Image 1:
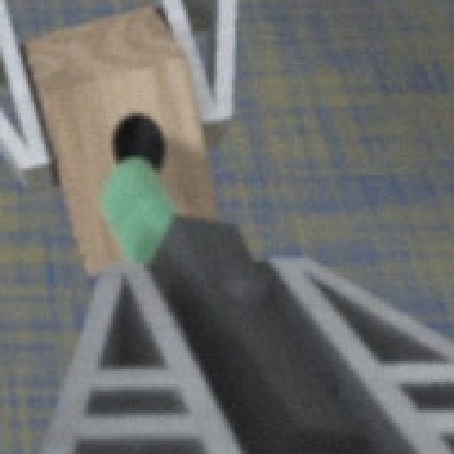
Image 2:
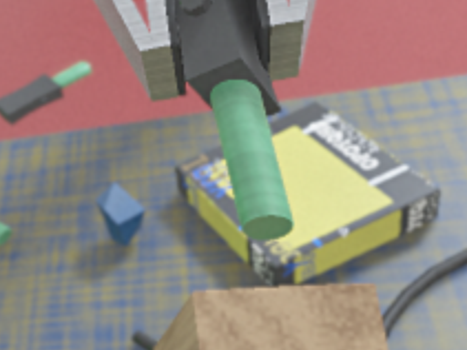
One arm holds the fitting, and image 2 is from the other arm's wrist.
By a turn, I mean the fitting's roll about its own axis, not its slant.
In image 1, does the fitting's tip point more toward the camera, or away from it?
away

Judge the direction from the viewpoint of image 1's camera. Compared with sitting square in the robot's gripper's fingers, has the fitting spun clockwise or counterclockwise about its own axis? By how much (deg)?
clockwise, 18°

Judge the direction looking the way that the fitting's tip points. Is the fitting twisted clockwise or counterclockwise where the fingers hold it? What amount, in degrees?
clockwise, 18°
